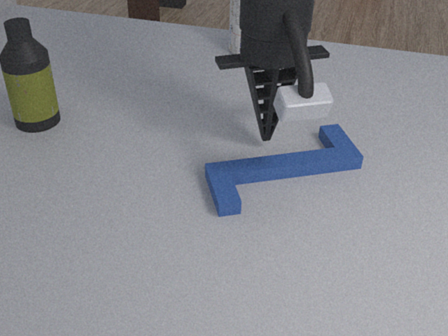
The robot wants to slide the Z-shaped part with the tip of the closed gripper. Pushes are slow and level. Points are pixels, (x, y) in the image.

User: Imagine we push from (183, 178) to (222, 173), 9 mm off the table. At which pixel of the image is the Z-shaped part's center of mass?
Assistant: (283, 166)

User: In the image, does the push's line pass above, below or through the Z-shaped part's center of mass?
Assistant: Through it

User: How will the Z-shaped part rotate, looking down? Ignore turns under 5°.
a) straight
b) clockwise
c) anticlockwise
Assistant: a
